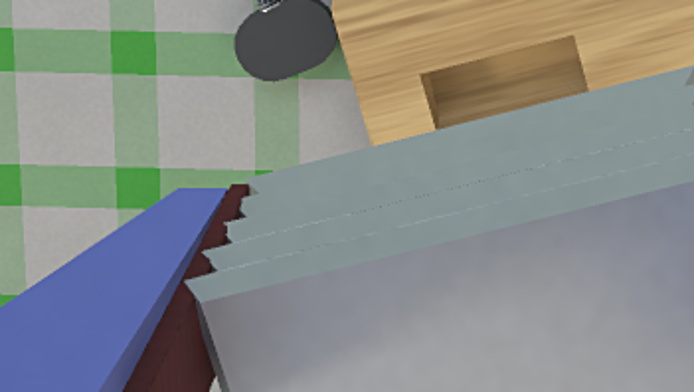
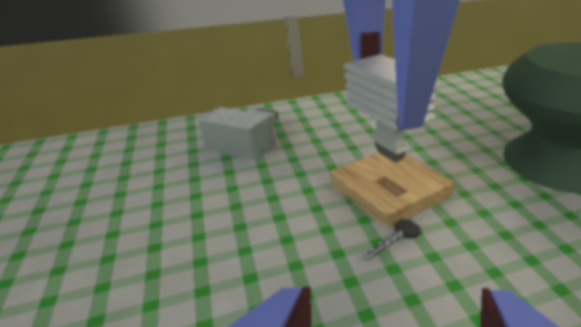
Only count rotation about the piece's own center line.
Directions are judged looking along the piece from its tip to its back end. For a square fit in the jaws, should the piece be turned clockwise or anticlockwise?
Anticlockwise
